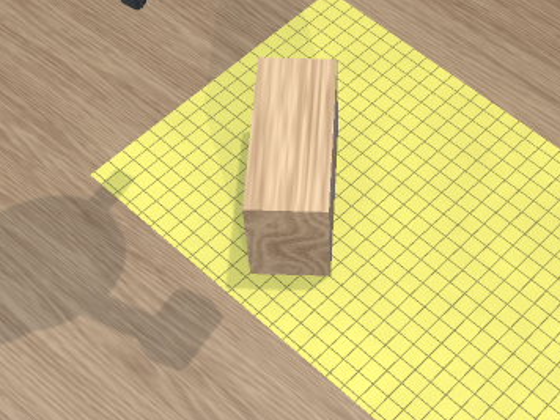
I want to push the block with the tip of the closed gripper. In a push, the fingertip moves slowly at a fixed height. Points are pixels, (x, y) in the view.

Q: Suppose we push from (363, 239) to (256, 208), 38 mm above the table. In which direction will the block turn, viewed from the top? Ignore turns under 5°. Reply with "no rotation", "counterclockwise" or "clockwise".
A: clockwise
